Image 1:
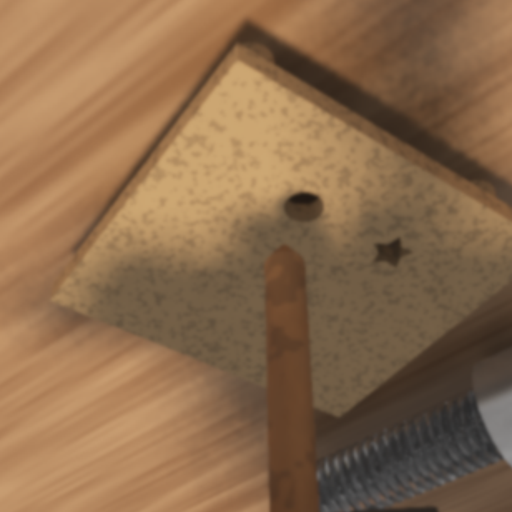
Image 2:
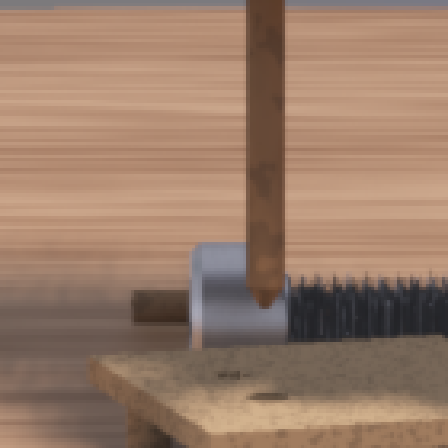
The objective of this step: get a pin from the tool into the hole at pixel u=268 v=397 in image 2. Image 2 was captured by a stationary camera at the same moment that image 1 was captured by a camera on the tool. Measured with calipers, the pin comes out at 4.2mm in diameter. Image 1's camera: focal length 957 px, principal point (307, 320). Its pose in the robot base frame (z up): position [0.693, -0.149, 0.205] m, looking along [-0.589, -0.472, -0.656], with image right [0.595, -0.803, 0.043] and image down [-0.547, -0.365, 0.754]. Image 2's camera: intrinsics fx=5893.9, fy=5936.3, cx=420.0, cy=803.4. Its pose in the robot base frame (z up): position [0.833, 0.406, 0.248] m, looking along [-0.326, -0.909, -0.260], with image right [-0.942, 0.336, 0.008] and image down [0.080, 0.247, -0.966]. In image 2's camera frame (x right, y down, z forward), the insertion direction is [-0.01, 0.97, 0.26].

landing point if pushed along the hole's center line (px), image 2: (265, 405)
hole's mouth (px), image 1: (304, 207)
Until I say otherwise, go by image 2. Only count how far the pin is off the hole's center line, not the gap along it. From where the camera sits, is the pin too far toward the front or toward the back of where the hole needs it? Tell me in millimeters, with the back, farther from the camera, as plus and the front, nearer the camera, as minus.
-5 mm
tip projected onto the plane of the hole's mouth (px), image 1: (281, 180)
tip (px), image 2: (265, 308)
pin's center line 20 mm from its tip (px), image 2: (265, 123)
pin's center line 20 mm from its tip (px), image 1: (290, 404)
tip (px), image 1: (284, 247)
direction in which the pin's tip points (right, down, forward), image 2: [-0.01, 0.97, 0.26]
